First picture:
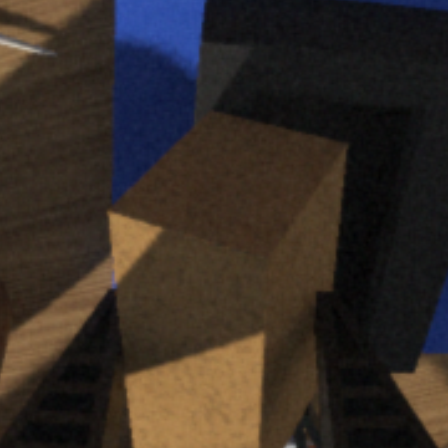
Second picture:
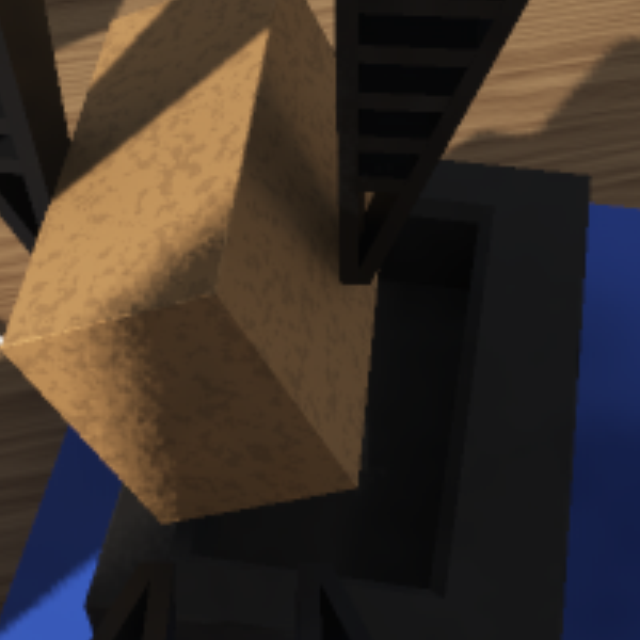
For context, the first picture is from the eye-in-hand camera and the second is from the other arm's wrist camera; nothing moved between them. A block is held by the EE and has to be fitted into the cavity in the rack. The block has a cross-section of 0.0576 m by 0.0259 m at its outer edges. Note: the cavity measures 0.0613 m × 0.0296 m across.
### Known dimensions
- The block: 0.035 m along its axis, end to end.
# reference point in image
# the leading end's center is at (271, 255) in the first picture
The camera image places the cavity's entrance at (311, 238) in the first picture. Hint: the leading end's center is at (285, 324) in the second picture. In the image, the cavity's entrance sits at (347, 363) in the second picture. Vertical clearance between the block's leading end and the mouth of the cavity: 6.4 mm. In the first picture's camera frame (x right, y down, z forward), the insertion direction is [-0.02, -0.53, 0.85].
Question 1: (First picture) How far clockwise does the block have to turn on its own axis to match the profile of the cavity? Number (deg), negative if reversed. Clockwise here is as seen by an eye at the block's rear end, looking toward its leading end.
+5
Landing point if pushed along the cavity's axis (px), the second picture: (287, 354)
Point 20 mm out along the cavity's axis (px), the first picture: (317, 307)
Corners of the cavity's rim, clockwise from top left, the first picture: (253, 100), (414, 114), (356, 345), (225, 338)
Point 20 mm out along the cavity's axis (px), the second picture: (347, 264)
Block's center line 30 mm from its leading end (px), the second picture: (174, 163)

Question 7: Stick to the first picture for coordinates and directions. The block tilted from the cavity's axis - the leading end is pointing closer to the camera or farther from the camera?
Farther

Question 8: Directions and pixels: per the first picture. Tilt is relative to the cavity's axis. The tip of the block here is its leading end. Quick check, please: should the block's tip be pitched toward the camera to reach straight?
Yes
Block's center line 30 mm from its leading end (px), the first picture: (201, 354)
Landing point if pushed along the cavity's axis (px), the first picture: (270, 234)

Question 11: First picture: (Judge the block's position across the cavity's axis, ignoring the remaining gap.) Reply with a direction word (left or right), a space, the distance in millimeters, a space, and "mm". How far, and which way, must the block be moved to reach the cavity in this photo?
right 8 mm

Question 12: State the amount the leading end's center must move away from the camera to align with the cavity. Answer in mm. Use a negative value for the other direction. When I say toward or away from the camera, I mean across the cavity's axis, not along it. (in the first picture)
+2

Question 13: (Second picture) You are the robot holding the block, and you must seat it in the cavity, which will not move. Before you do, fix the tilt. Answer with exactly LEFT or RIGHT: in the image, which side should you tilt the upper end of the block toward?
RIGHT
